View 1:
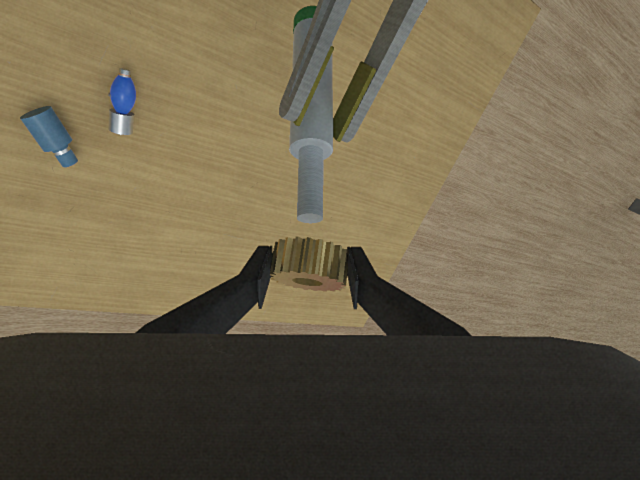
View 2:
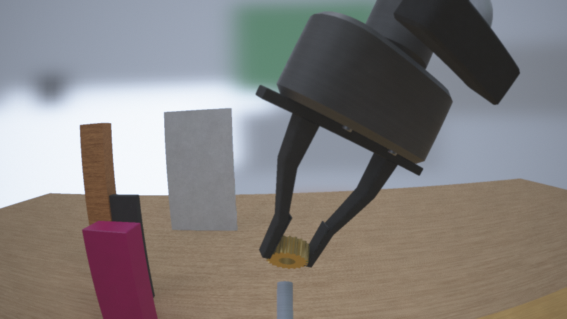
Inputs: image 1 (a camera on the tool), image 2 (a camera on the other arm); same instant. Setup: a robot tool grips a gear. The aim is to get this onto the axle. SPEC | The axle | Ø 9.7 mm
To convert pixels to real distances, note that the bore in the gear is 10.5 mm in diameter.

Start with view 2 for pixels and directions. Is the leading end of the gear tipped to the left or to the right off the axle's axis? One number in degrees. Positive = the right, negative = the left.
-6
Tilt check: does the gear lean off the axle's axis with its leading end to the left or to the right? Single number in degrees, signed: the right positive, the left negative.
-6
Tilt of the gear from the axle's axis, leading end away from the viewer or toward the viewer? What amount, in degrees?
toward, 4 degrees
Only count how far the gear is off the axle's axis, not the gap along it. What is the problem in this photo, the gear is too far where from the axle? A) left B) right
B
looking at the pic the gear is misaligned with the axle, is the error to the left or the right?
to the right
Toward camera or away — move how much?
3.7 mm away from the camera.
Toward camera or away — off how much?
3.7 mm toward the camera.
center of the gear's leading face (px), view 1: (311, 250)
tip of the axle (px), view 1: (309, 218)
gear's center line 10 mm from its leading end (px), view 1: (307, 277)
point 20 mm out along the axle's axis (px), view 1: (309, 271)
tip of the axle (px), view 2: (284, 283)
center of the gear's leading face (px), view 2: (286, 261)
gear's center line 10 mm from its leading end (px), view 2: (288, 247)
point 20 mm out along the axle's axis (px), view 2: (284, 253)
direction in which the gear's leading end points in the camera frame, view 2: [-0.10, 0.73, -0.67]
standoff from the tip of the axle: 13.3 mm
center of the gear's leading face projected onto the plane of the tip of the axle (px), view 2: (287, 281)
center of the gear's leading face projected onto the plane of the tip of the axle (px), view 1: (312, 214)
